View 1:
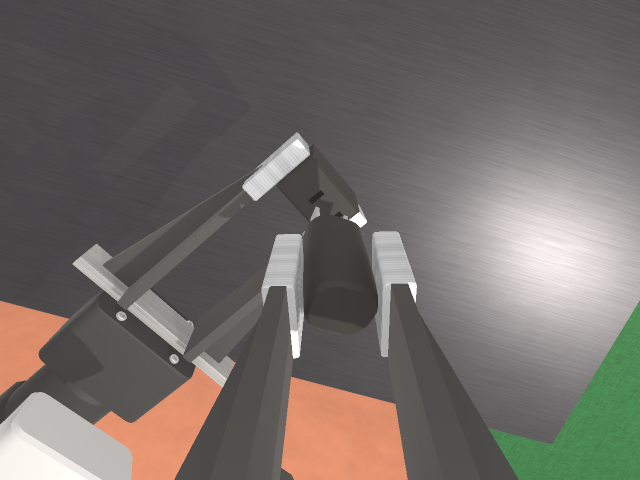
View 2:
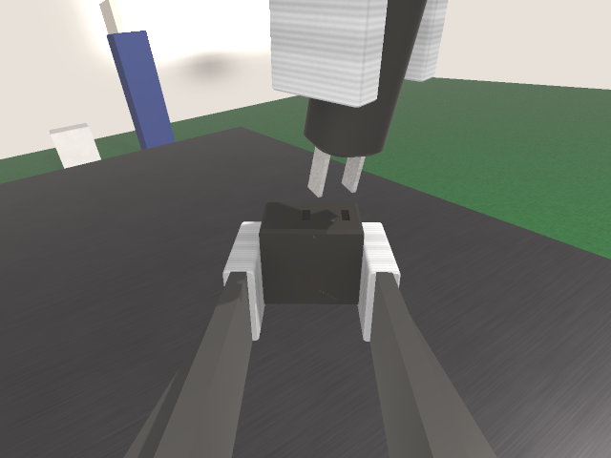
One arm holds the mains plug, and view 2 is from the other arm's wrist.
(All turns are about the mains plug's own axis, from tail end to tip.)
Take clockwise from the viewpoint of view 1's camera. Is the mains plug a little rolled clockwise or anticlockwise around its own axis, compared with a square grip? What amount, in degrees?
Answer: clockwise, 24°
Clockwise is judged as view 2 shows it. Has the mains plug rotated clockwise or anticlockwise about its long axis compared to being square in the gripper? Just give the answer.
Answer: clockwise
